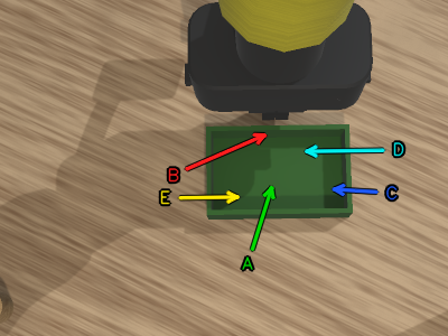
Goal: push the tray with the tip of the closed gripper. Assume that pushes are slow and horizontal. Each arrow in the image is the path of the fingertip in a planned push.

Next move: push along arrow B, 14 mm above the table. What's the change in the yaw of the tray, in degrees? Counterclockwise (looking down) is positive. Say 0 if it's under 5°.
-23

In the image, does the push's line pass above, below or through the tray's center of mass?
Above it

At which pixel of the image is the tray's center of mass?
[278, 173]

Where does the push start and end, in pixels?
From [186, 168] to [264, 135]
